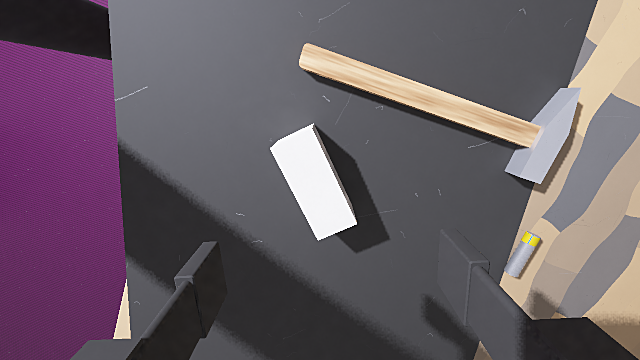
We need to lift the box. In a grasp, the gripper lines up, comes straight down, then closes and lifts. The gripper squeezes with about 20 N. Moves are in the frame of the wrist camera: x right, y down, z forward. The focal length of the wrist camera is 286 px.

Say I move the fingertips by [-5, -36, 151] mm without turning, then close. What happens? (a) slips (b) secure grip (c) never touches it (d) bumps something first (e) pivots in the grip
b

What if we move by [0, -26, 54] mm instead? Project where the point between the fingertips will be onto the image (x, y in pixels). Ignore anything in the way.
[326, 195]

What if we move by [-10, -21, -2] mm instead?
[306, 214]

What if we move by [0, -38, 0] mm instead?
[329, 173]

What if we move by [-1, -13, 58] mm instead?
[325, 215]

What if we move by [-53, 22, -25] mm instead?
[178, 348]

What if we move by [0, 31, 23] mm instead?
[328, 309]

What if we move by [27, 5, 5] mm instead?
[390, 270]

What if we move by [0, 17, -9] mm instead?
[330, 311]
